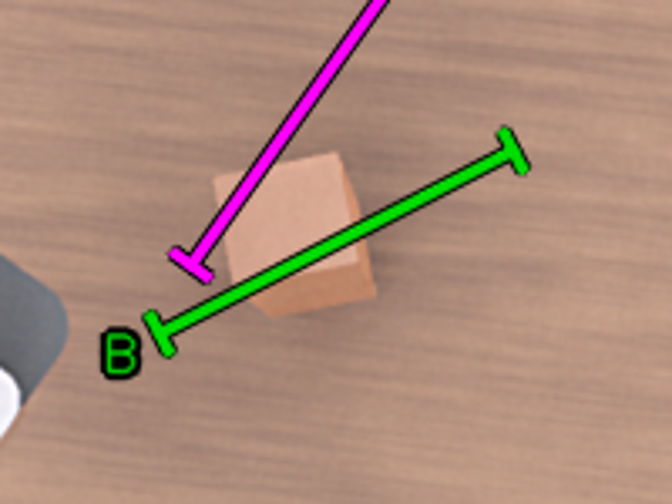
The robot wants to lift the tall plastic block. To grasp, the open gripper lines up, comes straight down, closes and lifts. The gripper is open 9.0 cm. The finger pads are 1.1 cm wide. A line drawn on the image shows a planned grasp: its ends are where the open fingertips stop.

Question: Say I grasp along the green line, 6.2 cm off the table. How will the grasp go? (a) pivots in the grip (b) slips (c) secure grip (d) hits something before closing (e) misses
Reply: c
